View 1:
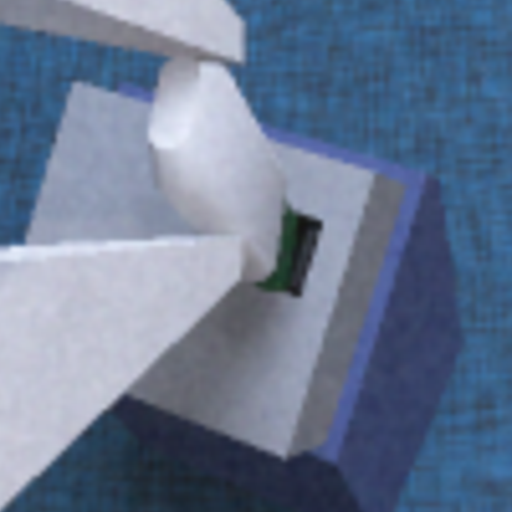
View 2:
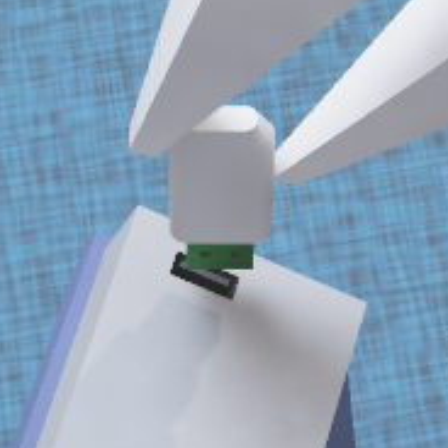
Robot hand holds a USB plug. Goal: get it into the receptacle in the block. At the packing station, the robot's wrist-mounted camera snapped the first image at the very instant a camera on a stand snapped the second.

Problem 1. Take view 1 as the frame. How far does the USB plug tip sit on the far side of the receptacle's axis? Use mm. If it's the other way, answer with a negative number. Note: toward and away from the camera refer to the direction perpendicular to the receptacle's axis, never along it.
0
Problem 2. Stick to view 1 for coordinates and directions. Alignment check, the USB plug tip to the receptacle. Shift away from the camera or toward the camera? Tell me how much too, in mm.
0 mm
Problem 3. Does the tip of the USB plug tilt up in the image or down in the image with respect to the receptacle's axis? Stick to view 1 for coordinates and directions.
down
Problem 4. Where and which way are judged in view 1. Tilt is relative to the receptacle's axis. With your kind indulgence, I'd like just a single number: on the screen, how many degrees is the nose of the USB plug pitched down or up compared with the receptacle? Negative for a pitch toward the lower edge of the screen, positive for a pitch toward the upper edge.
-19°
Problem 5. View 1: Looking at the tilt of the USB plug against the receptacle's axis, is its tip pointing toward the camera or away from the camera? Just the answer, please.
away
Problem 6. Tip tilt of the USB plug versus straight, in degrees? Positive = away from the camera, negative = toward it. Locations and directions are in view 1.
+3°
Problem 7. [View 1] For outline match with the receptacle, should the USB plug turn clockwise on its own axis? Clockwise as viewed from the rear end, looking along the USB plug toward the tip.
yes
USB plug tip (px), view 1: [278, 253]
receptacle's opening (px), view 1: [297, 255]
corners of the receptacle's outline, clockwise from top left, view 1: [294, 211], [324, 221], [300, 298], [270, 288]
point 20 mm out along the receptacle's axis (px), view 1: [249, 249]
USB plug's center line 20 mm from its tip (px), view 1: [242, 200]
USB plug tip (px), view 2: [219, 259]
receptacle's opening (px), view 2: [205, 275]
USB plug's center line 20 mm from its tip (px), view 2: [220, 204]
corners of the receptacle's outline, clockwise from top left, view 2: [177, 250], [240, 277], [232, 300], [169, 274]
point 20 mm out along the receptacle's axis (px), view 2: [241, 232]
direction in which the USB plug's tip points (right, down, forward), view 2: [-0.10, 0.50, 0.86]
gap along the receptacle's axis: 8 mm
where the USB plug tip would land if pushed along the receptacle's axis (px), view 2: [205, 276]
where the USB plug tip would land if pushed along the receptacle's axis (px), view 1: [296, 255]
